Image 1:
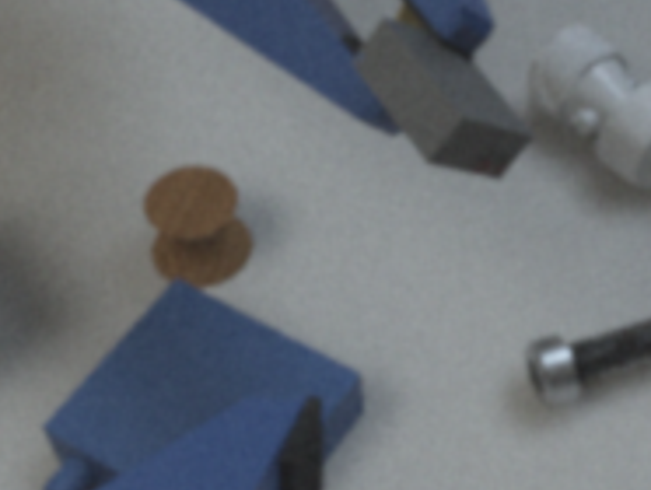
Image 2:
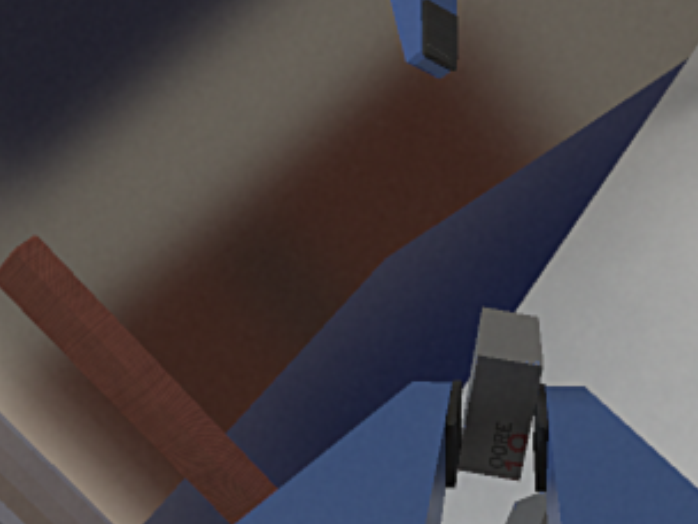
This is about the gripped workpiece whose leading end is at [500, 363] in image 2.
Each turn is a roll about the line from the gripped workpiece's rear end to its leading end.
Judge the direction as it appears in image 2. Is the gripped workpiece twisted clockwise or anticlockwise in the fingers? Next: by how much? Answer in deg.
clockwise, 9°

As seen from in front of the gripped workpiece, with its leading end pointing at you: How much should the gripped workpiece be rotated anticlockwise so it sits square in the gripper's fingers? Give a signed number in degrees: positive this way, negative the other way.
-9

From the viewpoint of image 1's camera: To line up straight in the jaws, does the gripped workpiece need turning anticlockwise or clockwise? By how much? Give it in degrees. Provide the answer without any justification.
clockwise, 9°

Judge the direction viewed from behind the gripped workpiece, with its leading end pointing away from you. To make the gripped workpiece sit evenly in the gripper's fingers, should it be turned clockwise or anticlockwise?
anticlockwise
